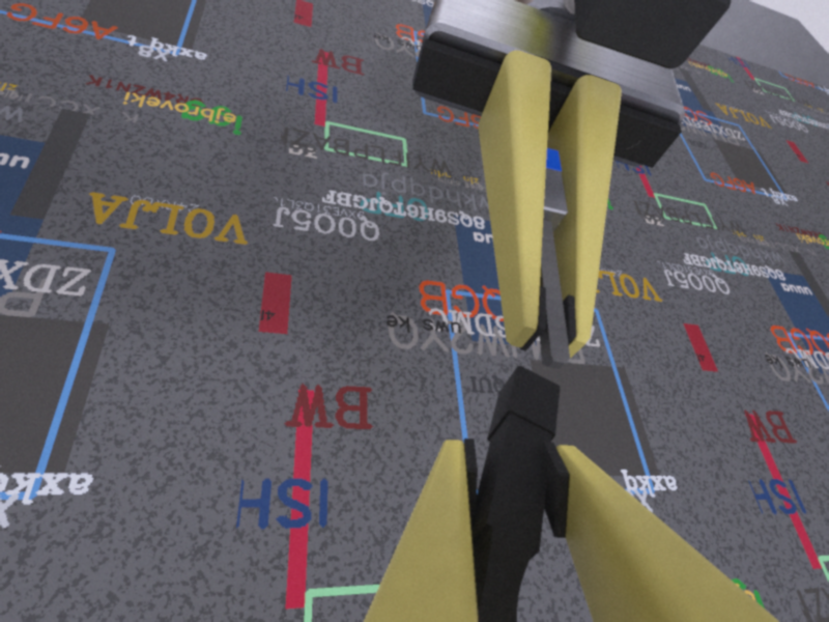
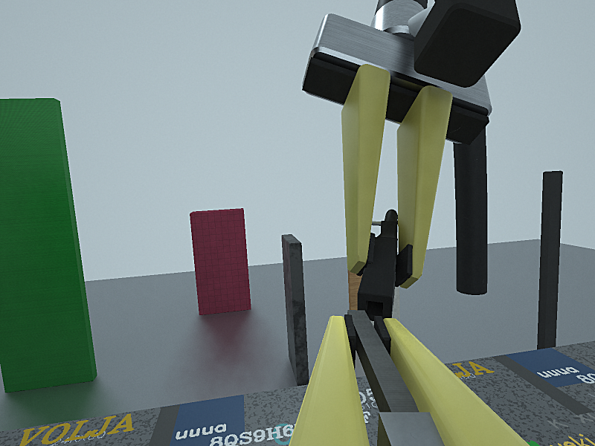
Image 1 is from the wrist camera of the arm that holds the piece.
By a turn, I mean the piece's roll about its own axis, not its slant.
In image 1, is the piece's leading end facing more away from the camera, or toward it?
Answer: Away
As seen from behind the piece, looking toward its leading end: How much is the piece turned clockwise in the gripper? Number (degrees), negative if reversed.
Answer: 22
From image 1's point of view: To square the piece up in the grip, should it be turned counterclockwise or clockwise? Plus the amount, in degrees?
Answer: Counterclockwise, 22°
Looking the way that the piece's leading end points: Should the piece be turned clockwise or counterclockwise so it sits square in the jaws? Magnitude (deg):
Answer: Counterclockwise, 22°
